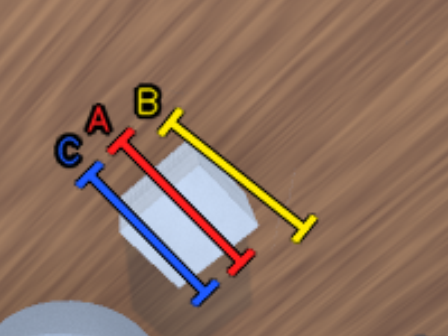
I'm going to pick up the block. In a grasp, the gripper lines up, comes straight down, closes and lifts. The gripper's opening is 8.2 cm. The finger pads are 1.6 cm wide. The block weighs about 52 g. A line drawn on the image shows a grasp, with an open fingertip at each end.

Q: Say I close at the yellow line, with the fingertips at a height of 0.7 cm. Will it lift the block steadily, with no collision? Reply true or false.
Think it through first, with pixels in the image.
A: Open fingertips: (170, 122) and (304, 228)
Way in: clear.
The fingers overlap it by 2.8 cm from their tips.
They meet a corner or a slope.
That's too steep for friction to hold.
Answer: false
